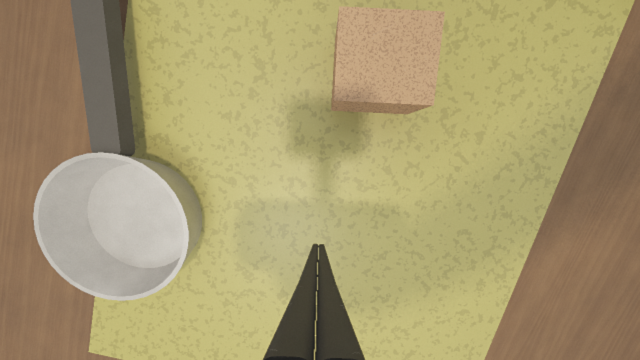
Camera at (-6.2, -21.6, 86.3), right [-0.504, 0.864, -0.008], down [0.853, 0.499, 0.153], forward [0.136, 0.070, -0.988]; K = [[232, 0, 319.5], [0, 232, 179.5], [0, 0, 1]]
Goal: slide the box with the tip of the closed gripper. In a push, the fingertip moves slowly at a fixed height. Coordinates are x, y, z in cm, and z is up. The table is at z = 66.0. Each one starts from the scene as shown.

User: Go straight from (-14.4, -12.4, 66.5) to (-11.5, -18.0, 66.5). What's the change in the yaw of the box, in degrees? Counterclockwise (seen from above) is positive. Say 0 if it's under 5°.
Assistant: -18

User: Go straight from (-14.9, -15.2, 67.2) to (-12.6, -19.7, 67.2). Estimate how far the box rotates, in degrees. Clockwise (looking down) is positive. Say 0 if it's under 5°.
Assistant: 7

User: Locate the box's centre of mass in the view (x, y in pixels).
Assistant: (378, 69)

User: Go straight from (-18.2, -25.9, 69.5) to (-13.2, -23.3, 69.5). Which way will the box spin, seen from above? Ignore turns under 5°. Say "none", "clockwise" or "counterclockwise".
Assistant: counterclockwise

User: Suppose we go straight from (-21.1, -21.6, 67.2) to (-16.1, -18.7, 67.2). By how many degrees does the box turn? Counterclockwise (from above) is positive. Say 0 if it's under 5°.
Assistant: -30

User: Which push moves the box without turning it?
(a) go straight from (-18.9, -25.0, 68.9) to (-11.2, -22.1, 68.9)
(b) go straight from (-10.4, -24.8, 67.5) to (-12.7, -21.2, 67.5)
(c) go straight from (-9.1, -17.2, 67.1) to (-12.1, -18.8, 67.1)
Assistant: (b)
